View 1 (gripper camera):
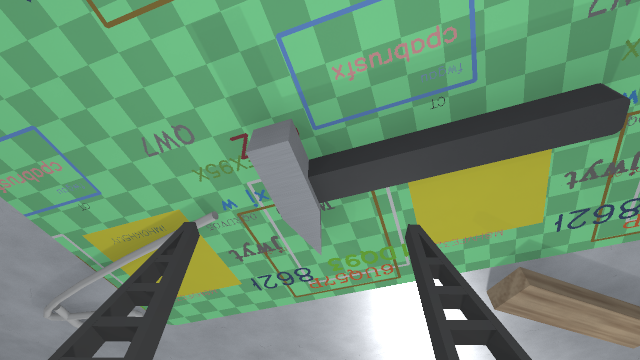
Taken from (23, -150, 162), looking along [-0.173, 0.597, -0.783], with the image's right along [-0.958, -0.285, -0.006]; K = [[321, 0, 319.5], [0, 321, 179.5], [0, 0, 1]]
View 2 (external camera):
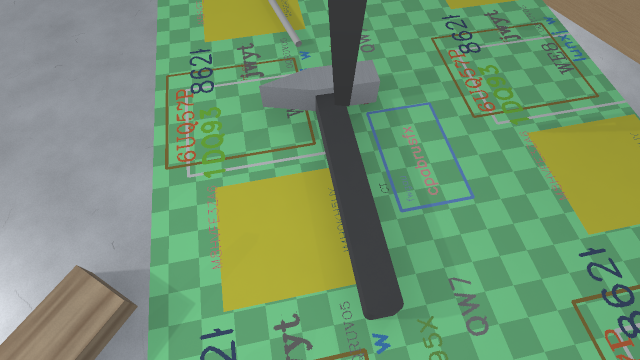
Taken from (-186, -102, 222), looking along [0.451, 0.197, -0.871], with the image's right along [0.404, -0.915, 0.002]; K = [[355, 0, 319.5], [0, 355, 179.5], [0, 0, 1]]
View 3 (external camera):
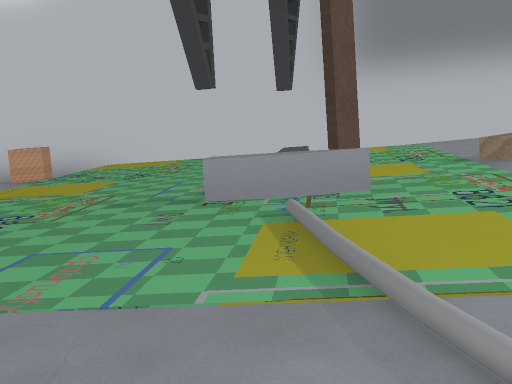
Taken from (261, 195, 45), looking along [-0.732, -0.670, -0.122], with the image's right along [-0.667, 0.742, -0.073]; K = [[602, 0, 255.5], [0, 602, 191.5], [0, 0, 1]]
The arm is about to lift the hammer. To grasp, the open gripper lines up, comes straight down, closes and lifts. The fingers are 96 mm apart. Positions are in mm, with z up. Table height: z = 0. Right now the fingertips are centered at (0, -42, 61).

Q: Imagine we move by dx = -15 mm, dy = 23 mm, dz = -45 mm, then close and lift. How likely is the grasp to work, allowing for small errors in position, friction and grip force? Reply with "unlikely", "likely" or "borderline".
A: likely

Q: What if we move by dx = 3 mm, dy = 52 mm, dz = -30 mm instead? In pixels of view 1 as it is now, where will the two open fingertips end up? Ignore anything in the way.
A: (202, 247) and (355, 249)
